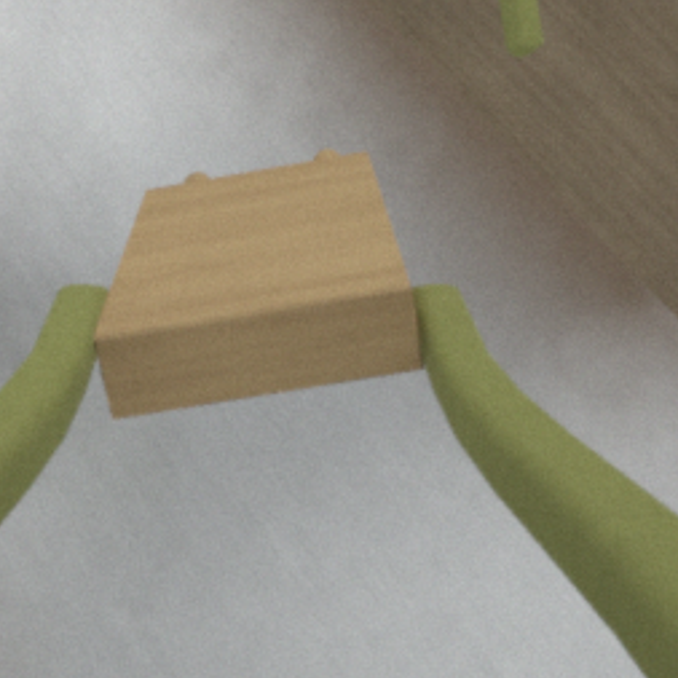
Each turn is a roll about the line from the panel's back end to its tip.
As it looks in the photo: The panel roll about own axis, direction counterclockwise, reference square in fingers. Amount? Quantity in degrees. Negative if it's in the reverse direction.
+11
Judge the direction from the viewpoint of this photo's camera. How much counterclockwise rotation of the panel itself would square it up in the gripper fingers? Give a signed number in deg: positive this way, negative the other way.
-11
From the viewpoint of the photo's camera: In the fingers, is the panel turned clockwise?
No
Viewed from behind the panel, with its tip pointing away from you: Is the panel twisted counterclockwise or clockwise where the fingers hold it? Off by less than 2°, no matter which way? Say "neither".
Counterclockwise
